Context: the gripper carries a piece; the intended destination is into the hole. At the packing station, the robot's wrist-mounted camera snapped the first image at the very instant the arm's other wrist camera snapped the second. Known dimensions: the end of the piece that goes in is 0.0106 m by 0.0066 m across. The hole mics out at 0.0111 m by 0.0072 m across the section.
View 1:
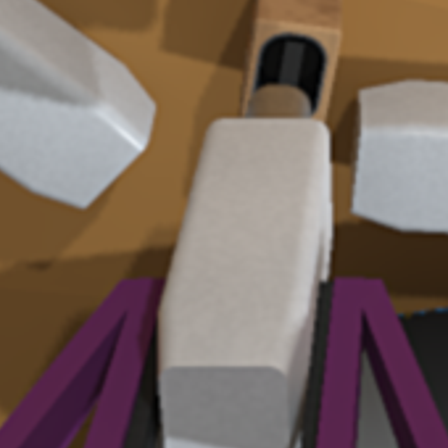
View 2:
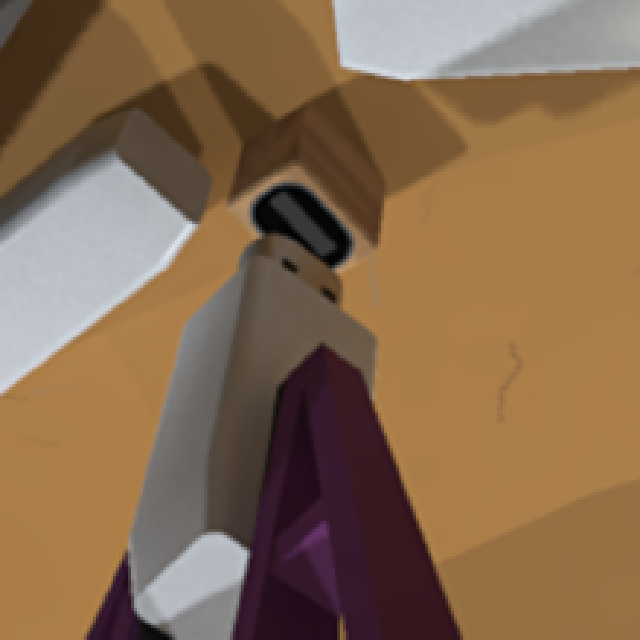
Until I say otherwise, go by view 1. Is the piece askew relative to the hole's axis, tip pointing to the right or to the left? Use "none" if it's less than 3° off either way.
right

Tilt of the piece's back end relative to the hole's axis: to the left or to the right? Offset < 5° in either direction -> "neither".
neither

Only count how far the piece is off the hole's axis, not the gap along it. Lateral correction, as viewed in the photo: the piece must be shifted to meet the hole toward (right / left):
Right

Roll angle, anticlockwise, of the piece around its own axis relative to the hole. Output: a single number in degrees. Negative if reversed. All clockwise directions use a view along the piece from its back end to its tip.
11

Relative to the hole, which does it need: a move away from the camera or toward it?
toward

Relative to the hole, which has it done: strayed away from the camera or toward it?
away

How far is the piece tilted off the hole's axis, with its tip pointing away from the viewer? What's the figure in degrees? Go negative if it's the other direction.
-1
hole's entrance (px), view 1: x=289, y=79
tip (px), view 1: x=280, y=127
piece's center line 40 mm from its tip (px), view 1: x=229, y=407
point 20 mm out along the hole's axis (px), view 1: x=283, y=183
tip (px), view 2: x=291, y=276
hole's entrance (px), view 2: x=302, y=228
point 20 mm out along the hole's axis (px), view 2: x=275, y=359
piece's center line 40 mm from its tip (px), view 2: x=239, y=589
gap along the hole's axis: 9 mm
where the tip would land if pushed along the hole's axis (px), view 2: x=302, y=221
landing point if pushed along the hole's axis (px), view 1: x=283, y=83
